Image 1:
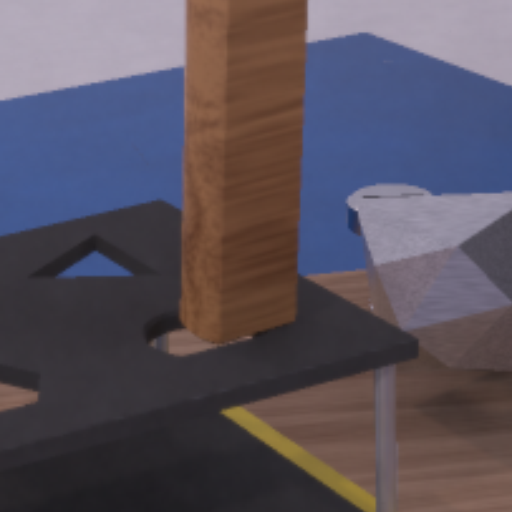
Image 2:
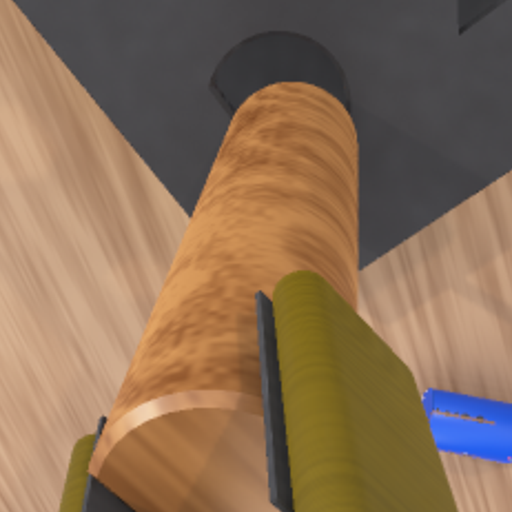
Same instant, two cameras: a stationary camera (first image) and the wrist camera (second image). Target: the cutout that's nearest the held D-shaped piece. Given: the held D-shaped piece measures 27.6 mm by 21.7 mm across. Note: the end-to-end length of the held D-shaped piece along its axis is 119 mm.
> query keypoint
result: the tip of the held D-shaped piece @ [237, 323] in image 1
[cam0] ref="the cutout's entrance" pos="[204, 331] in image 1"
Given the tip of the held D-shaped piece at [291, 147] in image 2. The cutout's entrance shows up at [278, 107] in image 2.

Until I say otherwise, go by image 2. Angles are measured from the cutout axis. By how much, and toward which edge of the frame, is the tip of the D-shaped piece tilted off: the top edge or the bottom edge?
3° toward the top edge
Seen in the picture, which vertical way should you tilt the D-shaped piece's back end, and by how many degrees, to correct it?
Up, 3°
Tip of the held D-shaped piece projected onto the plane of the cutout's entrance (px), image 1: [237, 327]
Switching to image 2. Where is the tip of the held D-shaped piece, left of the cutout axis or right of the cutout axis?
Right
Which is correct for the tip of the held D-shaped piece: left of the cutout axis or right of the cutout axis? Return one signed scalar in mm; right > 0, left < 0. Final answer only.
+3.1
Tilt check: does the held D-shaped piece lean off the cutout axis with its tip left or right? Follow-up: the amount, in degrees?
3° right
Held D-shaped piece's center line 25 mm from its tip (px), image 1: [240, 231]
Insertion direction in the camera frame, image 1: [0.09, 0.95, 0.29]
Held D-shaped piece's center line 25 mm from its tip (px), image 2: [283, 188]
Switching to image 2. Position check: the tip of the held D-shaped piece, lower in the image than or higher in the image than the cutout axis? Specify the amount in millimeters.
7.8 mm lower
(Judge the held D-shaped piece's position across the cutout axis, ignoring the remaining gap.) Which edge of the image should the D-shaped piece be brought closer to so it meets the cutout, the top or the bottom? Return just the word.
top
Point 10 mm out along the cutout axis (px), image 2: [277, 118]
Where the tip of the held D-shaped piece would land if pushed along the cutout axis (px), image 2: [291, 145]
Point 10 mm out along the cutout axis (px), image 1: [203, 294]
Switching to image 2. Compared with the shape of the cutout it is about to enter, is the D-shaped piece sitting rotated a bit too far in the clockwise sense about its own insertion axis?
No
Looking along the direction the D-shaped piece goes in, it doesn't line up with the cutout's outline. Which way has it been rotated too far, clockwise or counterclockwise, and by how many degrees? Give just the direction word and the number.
counterclockwise 4
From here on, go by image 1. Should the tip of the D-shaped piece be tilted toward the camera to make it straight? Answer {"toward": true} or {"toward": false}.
{"toward": true}
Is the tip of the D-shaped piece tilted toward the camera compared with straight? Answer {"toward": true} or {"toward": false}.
{"toward": false}
